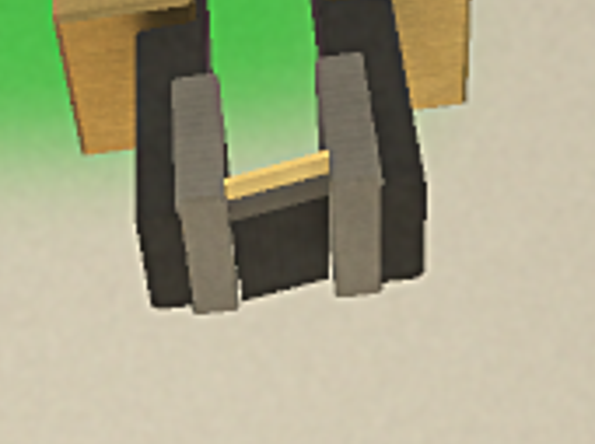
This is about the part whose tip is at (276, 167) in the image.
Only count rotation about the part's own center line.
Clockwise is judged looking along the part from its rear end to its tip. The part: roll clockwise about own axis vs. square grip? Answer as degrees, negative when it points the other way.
8.7
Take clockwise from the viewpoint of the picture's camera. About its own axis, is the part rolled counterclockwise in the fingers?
Yes
